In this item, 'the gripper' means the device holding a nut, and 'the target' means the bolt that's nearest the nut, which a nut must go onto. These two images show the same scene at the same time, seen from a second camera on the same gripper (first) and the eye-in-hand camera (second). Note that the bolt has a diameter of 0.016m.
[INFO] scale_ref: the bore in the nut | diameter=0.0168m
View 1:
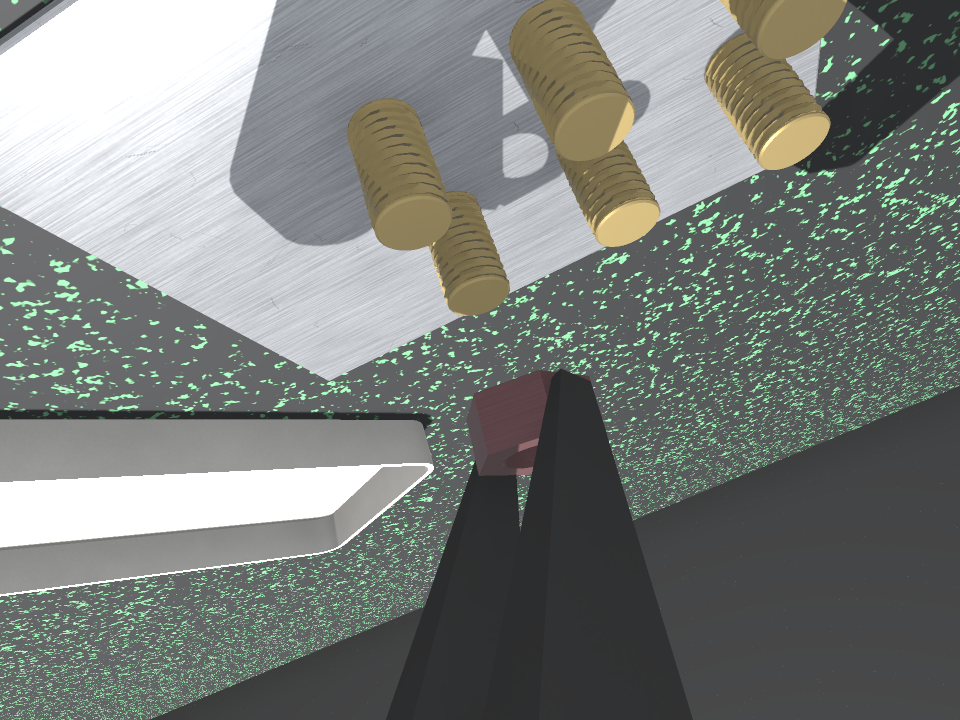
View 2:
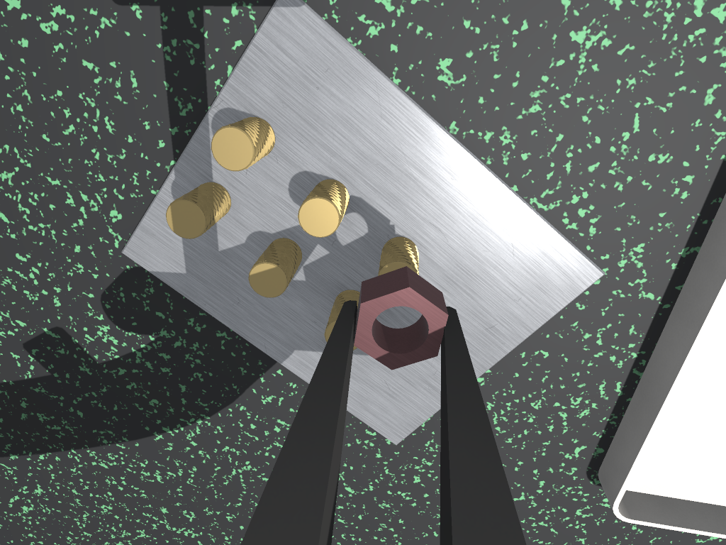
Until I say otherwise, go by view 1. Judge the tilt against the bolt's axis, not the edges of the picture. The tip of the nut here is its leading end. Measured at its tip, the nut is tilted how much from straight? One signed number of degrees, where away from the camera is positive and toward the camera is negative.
-2°
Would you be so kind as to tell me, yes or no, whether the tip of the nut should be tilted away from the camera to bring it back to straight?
Yes
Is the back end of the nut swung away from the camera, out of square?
Yes
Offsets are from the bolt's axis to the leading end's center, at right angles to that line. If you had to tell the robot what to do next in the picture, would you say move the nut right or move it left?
I'd say move it left.
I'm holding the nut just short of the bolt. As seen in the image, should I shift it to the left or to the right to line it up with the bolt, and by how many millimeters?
To the left, 2.3 mm
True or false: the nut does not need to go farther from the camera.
True
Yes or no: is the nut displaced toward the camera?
No
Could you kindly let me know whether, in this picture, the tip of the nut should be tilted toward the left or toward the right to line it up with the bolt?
The tip should be tilted toward the left.
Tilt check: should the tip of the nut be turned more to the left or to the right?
left
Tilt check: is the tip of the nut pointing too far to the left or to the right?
right
